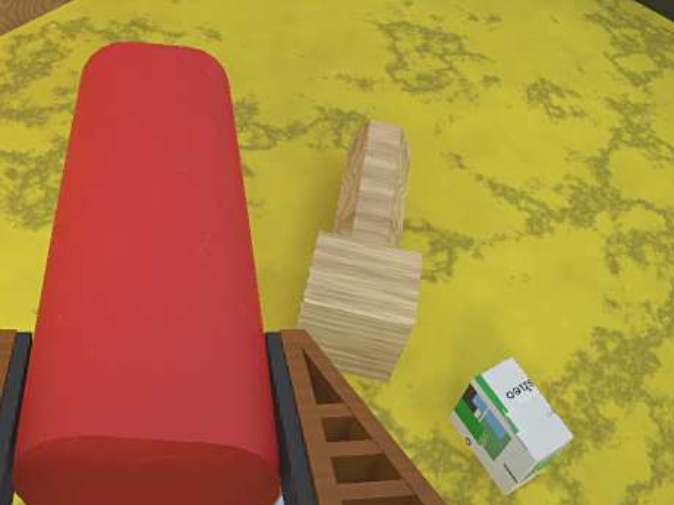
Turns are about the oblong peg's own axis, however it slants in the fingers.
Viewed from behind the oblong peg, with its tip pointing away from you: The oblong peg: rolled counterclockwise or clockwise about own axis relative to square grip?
clockwise
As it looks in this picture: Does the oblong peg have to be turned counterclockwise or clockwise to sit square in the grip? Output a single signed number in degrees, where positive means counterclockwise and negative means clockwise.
5.3
